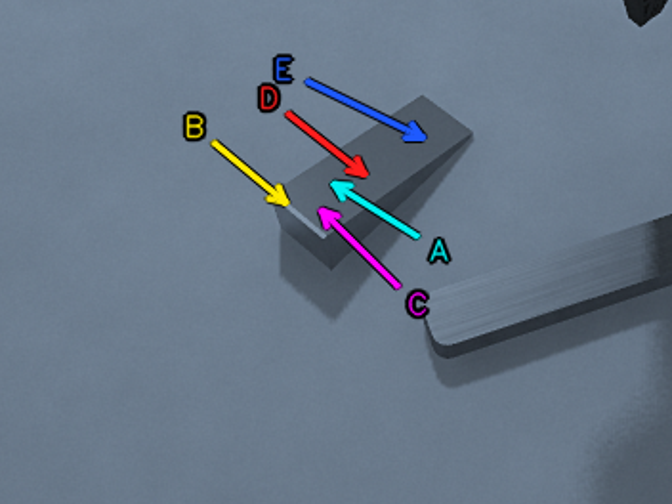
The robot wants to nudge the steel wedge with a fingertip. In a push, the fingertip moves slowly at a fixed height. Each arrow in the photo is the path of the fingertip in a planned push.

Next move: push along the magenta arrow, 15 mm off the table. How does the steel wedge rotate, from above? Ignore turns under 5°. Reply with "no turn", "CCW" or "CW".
CW
